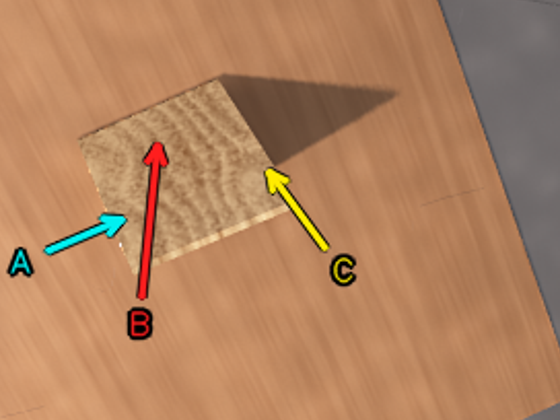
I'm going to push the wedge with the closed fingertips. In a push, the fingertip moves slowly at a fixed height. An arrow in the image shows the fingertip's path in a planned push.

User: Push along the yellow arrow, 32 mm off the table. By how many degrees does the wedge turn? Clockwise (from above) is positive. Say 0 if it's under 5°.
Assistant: -40

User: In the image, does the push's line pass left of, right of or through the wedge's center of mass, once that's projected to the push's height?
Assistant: Right of it

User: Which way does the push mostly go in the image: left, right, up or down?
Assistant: up

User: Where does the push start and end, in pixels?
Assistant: From (325, 247) to (269, 172)
